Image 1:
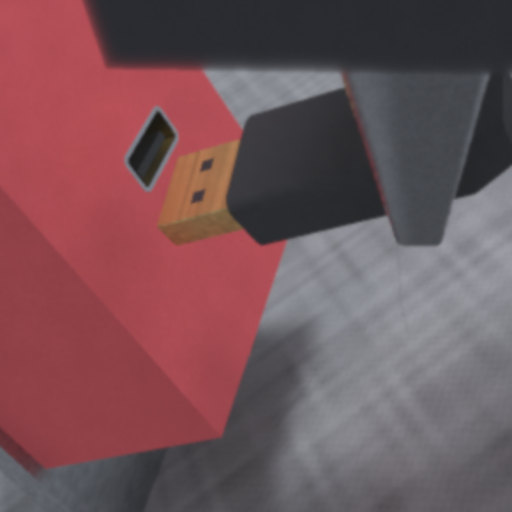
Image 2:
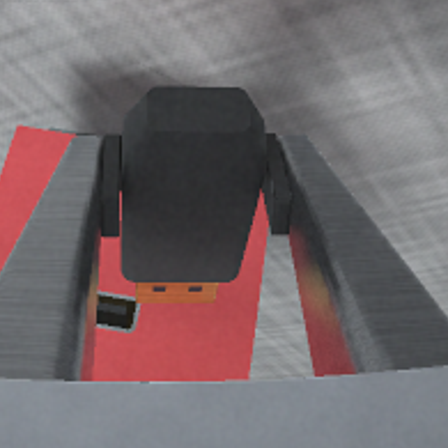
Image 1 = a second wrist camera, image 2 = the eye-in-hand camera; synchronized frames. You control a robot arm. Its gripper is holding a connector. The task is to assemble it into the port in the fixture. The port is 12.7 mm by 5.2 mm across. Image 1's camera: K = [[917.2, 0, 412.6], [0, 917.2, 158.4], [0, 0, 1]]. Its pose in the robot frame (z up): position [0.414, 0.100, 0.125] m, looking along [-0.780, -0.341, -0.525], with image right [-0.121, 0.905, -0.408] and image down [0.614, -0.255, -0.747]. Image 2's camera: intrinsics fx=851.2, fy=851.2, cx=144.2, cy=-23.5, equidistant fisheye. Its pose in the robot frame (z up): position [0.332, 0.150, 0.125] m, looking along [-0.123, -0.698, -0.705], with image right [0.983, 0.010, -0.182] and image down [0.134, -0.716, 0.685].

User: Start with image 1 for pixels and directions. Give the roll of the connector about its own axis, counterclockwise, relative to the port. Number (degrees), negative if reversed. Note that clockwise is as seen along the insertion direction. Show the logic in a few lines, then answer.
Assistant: Across its leading end, its midline runs from (166, 190) to (186, 210)
Matched to the port, that would run from (167, 188) to (185, 213)
So it's rolled about 10° counterclockwise
So: 10
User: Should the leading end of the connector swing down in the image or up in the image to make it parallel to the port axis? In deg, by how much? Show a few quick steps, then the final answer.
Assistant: Leading end at (176, 200)
30 mm back along its center line: (380, 145)
If it were straight, that would be at (380, 141)
The difference has a component of 4.1 px down in the image
At about 8.32 px/mm, that's 4.1 / 8.32 = 0.5 mm
Its tail end leans asin(0.5 / 30) = 1° that way, so its leading end points up in the image
So: Down, 1 deg
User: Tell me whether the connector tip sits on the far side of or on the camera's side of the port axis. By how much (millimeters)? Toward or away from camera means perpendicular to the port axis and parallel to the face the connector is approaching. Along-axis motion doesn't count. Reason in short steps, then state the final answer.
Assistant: Image 1: leading end at (176, 200), port at (152, 147)
Image 2: leading end at (174, 291), port at (95, 308)
Let g be the gap along the axis, d the offset away from image 1's camera, and s the offset downward in image 1
s ≈ 7.9 mm
In image 1 it looks 0.6 mm out along the axis: 0.82 g + 0.57 d - 0.02 s = 0.6
In image 2 it looks 12.3 mm across the axis (right is positive): -0.68 d + 0.73 s = 12.3
Solving: g = 7.6 mm, d = -9.6 mm
So: Camera's side, 9.6 mm
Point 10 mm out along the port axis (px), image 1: (210, 129)
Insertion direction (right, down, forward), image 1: [-0.90, 0.25, 0.34]
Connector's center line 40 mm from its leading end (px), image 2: (194, 144)
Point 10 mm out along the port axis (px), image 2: (93, 282)
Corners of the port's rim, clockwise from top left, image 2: (60, 287), (137, 301), (131, 330), (53, 315)
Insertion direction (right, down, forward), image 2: [-0.01, 0.72, 0.70]
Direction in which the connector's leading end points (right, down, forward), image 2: [-0.03, 0.72, 0.69]
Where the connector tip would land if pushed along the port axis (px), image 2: (173, 310)
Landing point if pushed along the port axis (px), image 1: (129, 214)
